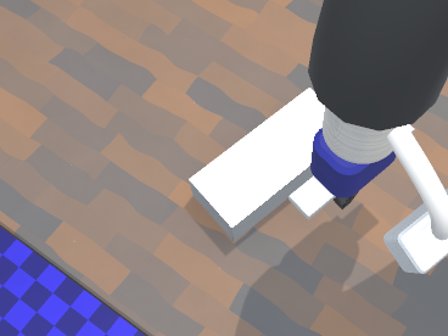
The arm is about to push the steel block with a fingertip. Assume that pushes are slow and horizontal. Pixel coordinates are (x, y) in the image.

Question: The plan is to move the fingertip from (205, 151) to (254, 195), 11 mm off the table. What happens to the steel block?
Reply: It slides, and turns counterclockwise by about 30° (seen from above).
